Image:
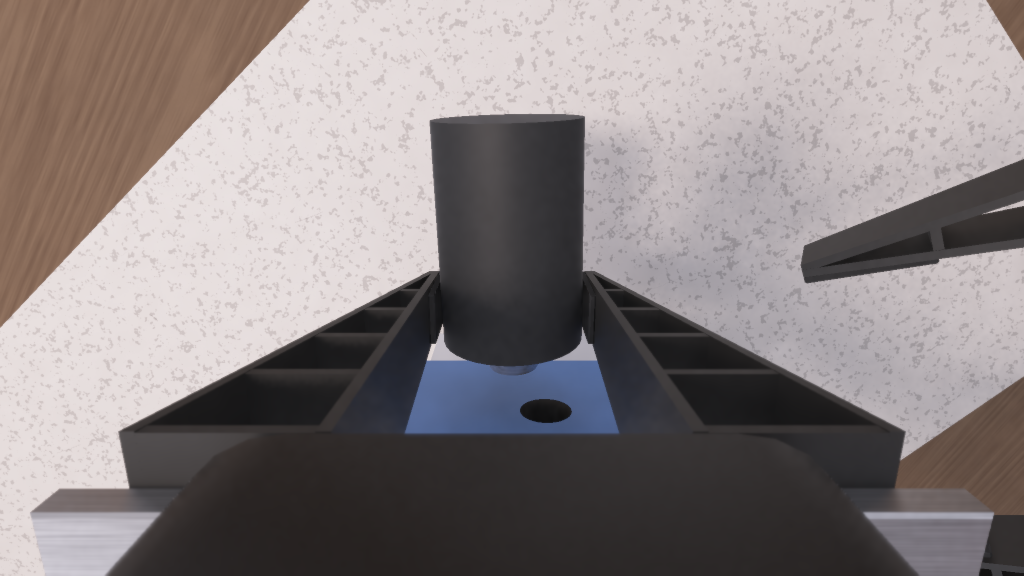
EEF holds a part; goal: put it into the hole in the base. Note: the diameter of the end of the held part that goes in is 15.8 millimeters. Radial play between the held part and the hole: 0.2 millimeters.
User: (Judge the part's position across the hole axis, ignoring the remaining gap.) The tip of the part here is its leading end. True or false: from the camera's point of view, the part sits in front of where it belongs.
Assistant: False
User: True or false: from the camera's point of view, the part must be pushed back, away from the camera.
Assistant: False
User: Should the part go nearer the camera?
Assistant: Yes
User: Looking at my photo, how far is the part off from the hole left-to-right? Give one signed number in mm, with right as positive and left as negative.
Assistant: -10.2 mm
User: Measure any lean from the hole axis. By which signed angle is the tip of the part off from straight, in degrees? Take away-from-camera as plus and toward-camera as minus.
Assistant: +4°
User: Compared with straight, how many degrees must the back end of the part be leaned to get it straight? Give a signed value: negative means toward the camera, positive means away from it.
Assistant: +4°
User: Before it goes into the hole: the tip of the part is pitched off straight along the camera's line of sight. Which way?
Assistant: Away from the lens
